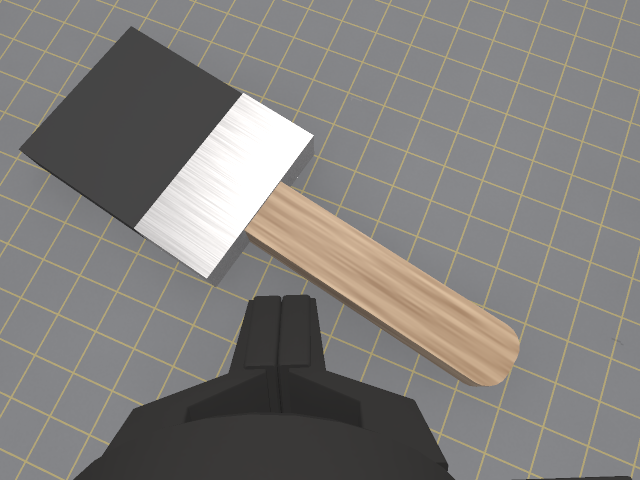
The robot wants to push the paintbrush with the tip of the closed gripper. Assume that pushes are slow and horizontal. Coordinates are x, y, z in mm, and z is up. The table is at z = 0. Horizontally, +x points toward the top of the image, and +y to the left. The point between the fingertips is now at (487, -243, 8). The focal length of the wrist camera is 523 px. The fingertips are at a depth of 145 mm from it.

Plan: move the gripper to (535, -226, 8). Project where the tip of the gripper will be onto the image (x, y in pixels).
(228, 165)

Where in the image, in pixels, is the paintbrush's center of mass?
(239, 195)

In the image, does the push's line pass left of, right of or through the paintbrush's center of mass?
Through it

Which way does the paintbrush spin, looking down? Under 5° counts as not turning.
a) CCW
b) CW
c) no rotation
c
